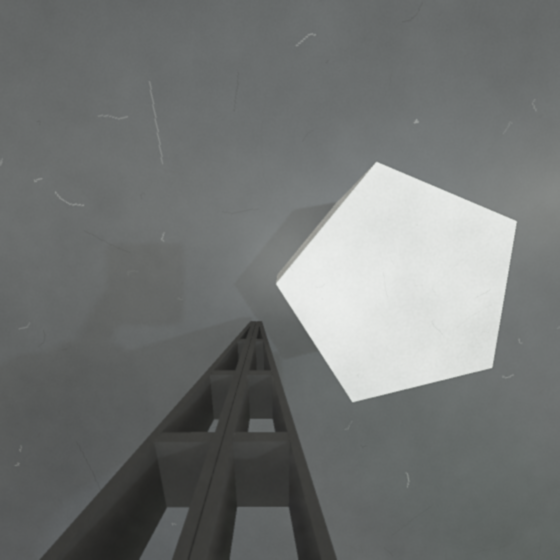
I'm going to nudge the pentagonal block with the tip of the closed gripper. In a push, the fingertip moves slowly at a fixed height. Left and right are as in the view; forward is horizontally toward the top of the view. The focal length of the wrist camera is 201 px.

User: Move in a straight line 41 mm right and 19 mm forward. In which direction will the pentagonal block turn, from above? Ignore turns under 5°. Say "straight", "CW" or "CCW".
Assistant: straight

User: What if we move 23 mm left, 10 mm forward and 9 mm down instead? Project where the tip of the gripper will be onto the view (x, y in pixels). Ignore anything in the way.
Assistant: (217, 308)
